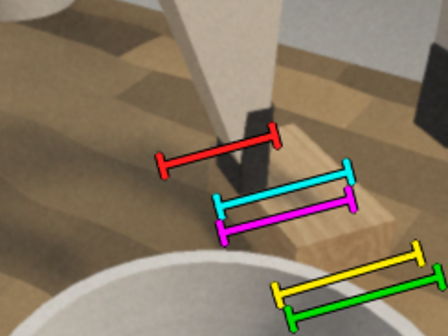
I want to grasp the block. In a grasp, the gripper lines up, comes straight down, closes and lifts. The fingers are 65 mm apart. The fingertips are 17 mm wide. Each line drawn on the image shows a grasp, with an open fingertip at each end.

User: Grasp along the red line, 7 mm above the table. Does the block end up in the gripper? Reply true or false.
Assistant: false
